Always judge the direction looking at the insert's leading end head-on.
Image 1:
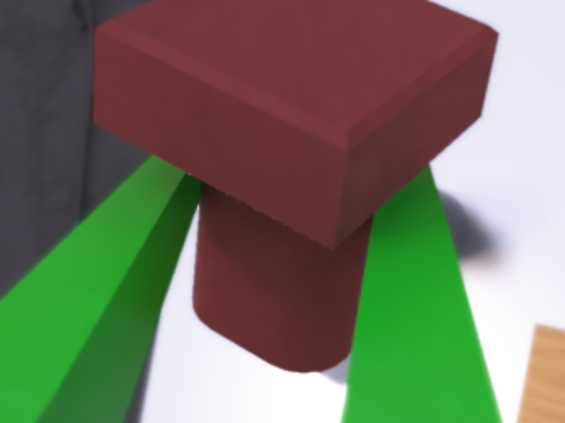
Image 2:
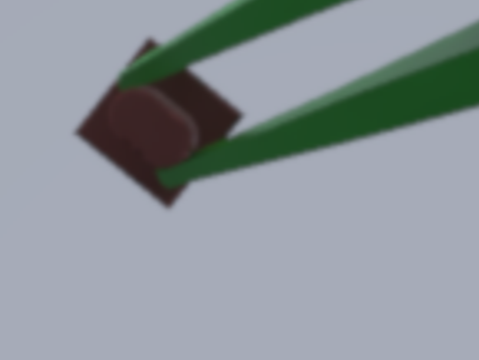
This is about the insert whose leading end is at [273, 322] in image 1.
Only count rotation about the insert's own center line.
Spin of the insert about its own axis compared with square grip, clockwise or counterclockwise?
Counterclockwise
